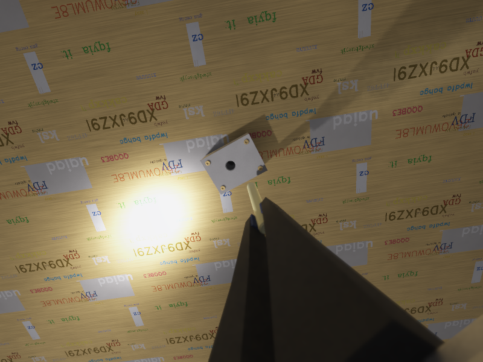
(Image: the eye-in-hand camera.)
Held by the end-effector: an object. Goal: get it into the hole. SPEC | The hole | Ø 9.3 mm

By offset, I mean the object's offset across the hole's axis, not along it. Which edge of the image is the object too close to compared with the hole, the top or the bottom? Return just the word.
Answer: bottom
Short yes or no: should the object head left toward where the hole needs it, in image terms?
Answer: Yes
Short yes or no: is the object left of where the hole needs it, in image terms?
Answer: No
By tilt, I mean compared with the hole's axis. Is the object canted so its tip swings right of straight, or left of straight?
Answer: Left
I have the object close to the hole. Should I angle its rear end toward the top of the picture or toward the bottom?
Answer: Top
